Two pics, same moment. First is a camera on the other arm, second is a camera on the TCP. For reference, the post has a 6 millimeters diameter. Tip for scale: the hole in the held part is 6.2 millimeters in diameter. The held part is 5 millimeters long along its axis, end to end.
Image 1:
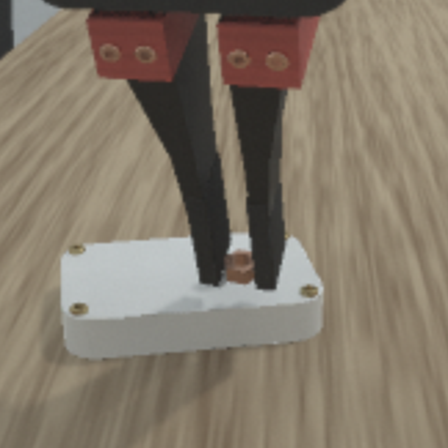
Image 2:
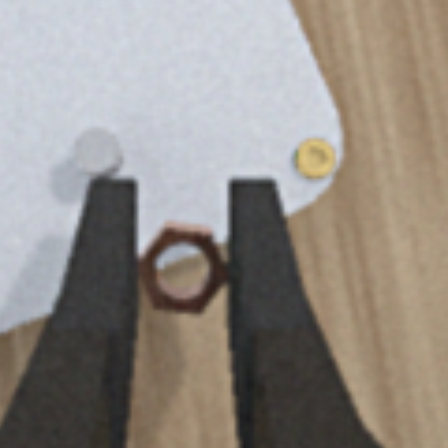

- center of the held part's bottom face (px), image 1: (242, 274)
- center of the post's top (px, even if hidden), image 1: (216, 254)
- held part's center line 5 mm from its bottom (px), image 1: (241, 260)
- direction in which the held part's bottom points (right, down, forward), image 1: [-0.05, 0.74, 0.67]
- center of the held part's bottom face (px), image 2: (182, 262)
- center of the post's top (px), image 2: (96, 150)
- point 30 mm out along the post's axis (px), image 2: (70, 116)
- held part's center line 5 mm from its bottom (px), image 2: (182, 271)
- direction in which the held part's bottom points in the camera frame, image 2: [-0.03, 0.02, 1.00]
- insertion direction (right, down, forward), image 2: [-0.03, 0.24, 0.97]
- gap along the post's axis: 1 mm
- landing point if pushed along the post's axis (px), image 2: (182, 262)
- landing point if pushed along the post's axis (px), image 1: (242, 277)

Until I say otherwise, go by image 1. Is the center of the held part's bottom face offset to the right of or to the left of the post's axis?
right

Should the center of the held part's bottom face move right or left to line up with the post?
left

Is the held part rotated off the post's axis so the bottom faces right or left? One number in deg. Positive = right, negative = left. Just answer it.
2.9

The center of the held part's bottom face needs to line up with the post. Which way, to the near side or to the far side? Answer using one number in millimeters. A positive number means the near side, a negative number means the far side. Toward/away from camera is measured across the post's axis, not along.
-16

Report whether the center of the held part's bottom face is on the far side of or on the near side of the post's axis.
near side

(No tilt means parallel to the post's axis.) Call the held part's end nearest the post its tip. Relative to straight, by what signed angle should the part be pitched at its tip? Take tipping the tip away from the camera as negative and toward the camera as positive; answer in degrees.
+12.1°

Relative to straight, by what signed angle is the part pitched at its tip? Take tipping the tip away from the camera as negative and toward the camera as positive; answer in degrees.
-12.1°
